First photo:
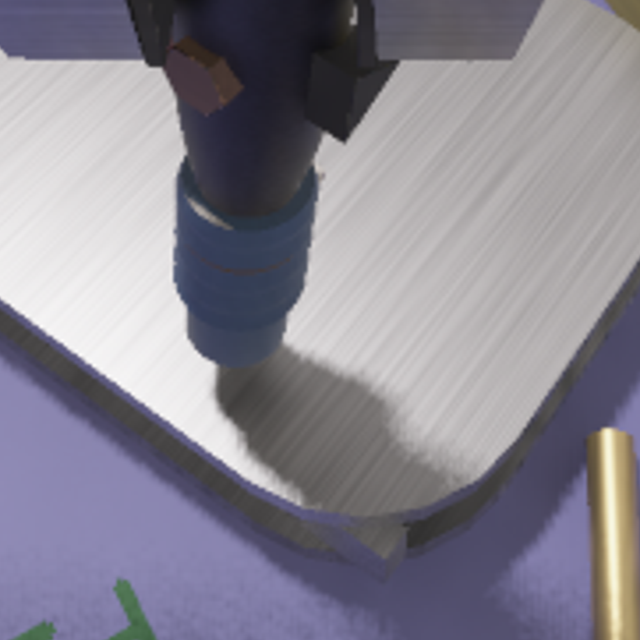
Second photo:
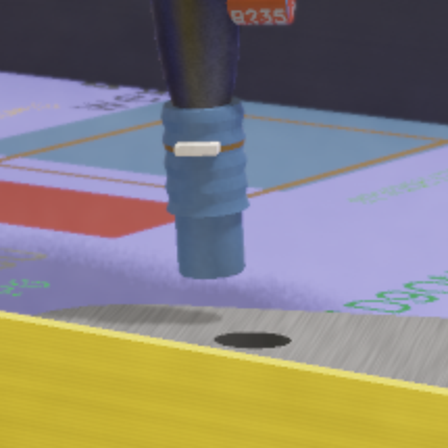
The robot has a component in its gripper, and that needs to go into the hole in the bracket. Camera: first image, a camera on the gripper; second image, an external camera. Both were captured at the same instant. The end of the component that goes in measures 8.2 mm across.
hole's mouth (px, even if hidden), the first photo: (256, 230)
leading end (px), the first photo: (236, 323)
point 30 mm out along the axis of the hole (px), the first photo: (240, 15)
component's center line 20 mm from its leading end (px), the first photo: (247, 184)
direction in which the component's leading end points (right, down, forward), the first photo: [-0.14, 0.68, 0.72]
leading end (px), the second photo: (212, 271)
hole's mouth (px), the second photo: (252, 340)
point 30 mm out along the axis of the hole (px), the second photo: (258, 96)
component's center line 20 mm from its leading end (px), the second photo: (202, 113)
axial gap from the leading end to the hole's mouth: 6.1 mm
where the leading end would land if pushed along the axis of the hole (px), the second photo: (210, 319)
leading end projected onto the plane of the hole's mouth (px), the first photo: (239, 358)
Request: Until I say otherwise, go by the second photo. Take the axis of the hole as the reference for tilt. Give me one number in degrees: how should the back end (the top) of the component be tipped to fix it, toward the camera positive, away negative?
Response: -3°
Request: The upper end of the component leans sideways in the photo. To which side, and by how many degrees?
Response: Left, 4°
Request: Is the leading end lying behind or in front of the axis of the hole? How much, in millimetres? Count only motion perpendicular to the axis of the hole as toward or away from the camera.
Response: behind, 11.4 mm
